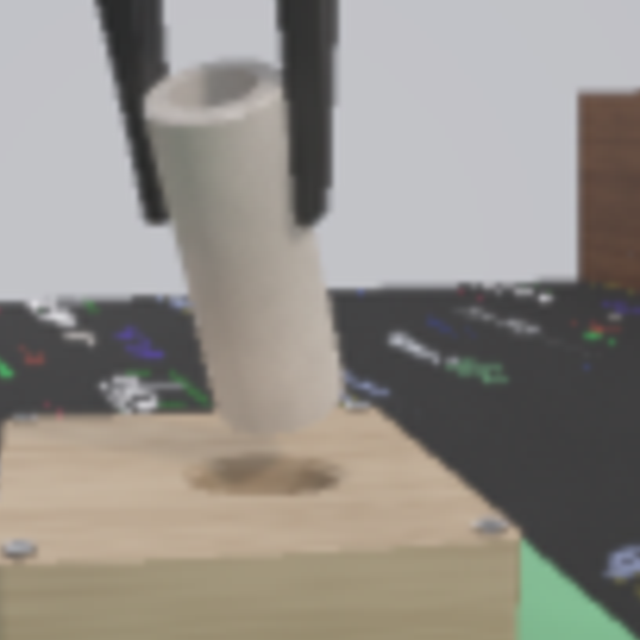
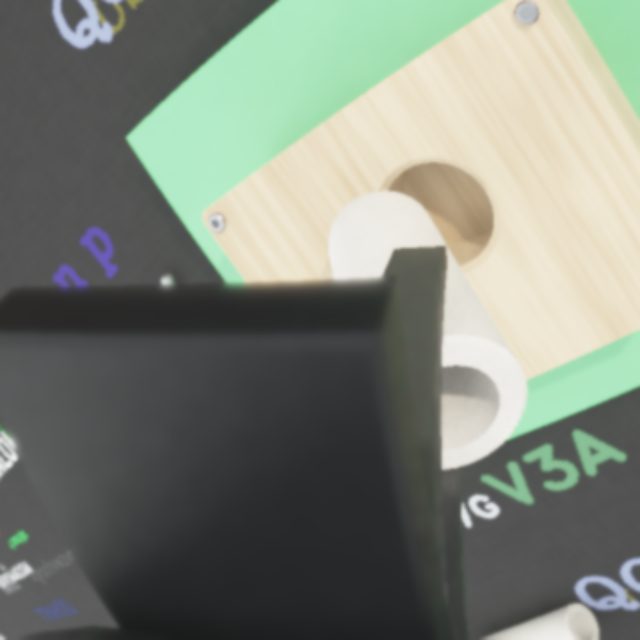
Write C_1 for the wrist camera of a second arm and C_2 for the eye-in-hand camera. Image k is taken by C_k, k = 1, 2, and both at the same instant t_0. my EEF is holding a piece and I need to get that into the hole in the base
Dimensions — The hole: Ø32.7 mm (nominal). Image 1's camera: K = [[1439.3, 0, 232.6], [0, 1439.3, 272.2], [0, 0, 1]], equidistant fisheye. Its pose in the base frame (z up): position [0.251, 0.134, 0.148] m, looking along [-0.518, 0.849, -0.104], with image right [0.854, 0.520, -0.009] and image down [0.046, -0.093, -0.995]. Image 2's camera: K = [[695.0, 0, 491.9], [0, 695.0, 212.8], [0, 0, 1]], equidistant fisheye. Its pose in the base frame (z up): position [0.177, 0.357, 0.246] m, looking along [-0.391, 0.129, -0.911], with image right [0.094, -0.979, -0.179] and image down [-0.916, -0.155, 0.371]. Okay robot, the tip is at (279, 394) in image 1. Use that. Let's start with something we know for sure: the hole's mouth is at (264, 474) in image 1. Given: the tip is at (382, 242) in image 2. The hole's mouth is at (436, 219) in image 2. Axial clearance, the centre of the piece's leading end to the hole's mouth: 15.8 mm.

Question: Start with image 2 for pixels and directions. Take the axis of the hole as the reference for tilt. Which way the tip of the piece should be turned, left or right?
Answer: It should be turned to the right.
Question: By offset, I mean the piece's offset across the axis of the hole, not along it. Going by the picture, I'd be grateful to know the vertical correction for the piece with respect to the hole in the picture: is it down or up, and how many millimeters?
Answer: Up, 1 mm
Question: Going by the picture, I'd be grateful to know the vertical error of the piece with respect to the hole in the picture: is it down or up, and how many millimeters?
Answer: Down, 1 mm
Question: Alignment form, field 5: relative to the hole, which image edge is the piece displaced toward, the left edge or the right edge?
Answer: Left edge
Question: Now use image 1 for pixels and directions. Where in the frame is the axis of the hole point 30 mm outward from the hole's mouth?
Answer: (263, 338)
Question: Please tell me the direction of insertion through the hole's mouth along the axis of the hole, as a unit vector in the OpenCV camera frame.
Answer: [0.01, 0.99, 0.10]
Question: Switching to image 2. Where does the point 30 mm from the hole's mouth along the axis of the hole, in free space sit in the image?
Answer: (405, 265)
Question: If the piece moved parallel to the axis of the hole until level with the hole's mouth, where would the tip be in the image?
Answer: (399, 220)
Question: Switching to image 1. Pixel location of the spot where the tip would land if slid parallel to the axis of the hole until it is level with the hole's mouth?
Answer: (280, 463)
